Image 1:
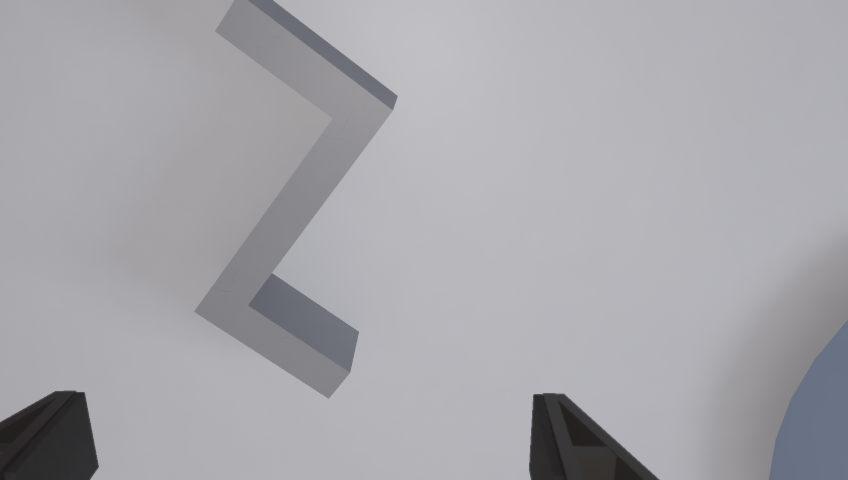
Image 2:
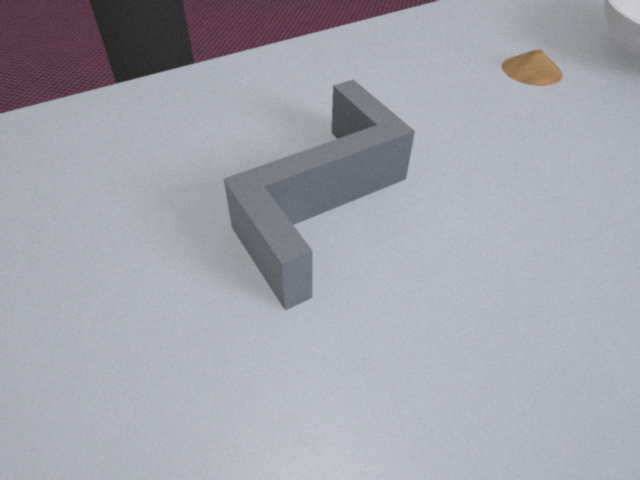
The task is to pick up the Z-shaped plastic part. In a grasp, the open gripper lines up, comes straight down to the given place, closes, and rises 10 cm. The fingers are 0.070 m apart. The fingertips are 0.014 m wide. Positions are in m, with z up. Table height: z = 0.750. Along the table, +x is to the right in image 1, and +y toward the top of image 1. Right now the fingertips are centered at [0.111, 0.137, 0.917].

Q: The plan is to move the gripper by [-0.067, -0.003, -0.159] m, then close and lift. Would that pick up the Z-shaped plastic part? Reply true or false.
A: false

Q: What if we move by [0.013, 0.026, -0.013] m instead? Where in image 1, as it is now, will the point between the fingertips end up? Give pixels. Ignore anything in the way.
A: [397, 248]

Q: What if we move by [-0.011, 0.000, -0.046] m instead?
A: [297, 307]
